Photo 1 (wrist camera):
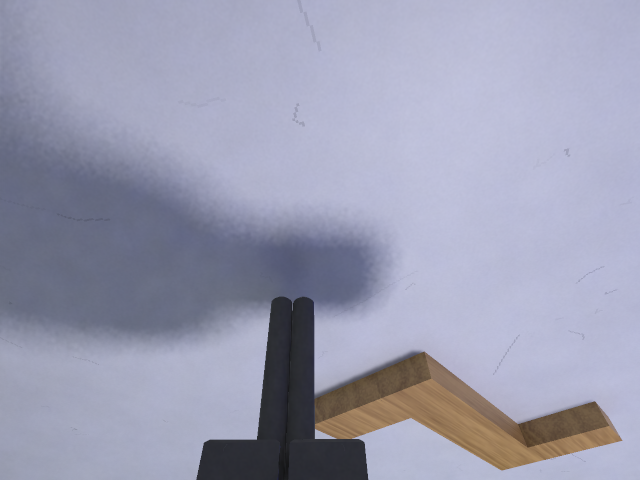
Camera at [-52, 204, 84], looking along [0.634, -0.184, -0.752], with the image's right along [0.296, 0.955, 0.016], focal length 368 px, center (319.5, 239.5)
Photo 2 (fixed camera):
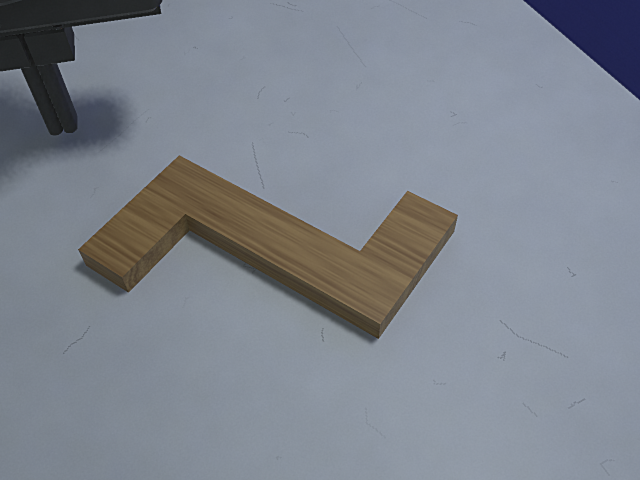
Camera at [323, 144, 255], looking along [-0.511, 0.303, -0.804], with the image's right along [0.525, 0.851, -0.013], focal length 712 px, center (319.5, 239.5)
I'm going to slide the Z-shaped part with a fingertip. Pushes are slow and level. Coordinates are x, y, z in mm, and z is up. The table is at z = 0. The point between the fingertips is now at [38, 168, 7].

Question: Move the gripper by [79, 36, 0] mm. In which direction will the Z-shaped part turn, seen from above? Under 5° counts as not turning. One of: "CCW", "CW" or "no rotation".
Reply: no rotation
